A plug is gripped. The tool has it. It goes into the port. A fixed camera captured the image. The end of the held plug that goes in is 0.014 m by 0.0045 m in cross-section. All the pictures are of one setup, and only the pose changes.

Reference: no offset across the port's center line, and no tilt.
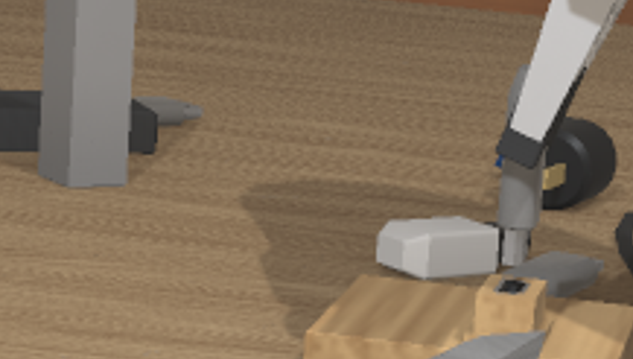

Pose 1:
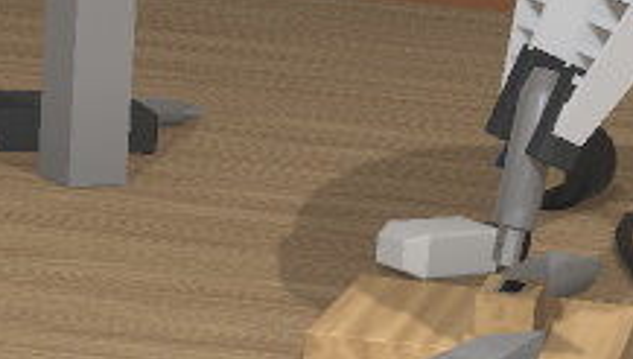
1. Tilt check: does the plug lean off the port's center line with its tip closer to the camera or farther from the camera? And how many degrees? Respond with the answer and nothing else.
8.6° closer
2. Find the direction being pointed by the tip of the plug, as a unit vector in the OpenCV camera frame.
[-0.22, 0.97, 0.08]
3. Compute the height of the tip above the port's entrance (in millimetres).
7.9

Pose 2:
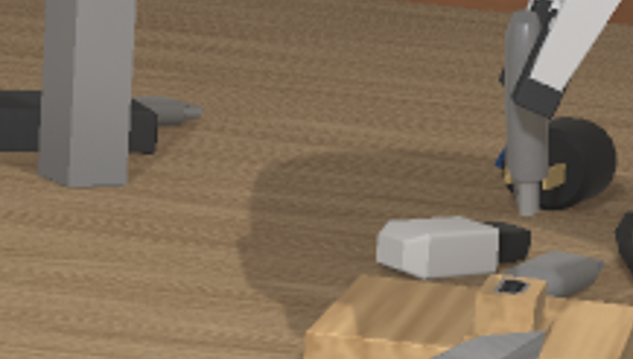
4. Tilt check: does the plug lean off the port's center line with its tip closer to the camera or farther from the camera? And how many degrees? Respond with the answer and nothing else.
10.7° farther
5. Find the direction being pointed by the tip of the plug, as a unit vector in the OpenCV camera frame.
[-0.02, 0.91, 0.42]
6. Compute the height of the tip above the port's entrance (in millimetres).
20.1

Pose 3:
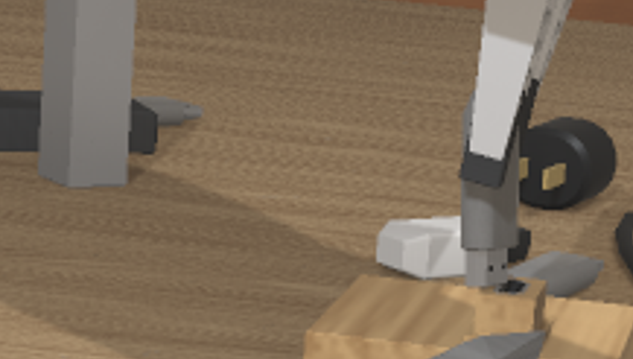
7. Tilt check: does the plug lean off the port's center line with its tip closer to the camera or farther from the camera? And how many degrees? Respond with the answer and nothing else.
4.4° closer
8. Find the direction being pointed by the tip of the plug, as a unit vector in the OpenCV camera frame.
[-0.03, 0.99, 0.17]
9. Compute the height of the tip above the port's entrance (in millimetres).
0.5

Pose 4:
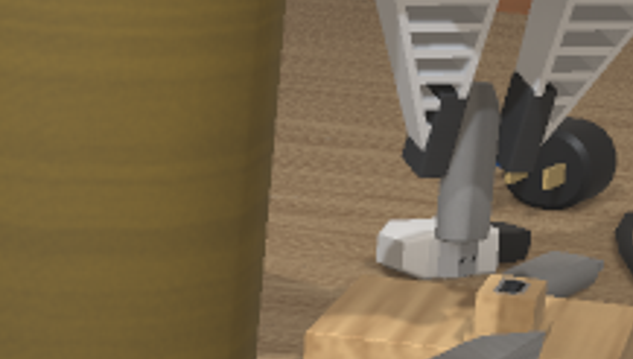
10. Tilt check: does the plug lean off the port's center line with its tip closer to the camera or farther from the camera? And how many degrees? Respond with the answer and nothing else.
2.8° closer
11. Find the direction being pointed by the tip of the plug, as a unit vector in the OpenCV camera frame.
[-0.11, 0.98, 0.19]
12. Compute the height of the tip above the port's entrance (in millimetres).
0.5

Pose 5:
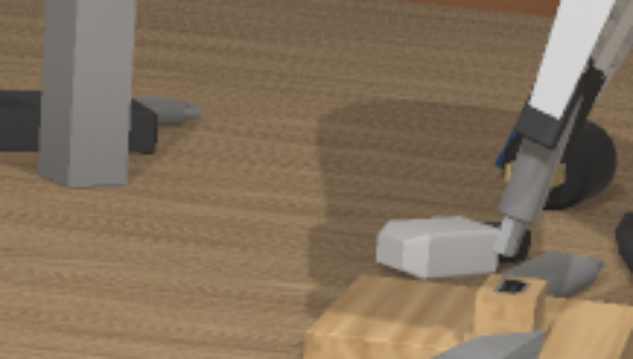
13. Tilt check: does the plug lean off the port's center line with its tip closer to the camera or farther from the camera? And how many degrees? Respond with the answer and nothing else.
6.2° closer
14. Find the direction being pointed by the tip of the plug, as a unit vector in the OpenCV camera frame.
[-0.34, 0.93, 0.11]
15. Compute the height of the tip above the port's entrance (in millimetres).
8.4
